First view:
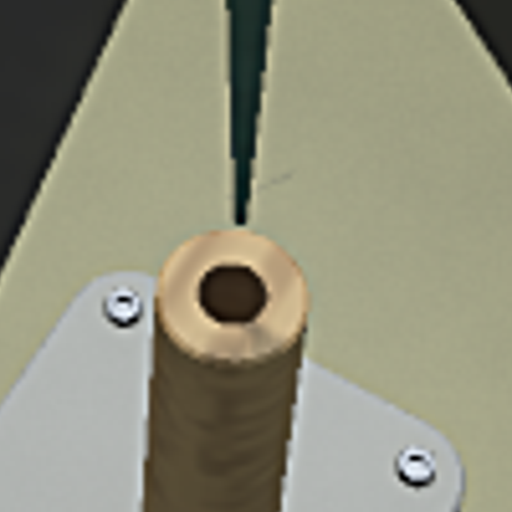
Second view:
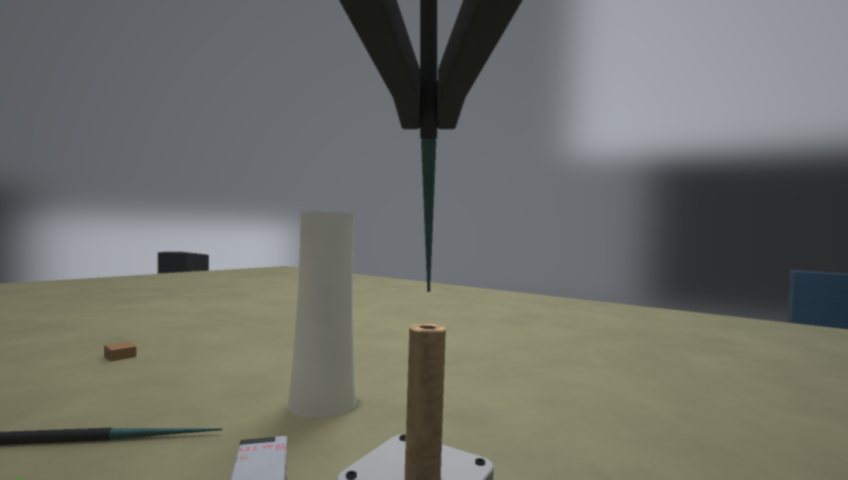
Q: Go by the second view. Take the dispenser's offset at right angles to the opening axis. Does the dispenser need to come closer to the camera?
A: No.

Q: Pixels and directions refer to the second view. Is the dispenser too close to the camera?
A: Yes.

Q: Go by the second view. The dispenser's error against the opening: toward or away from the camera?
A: Toward

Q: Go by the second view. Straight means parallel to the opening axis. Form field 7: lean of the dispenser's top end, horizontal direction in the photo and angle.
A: Left, 1.9°

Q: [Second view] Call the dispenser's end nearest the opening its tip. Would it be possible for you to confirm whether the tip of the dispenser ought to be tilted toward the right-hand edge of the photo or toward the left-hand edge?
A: It ought to be tilted toward the left-hand edge.
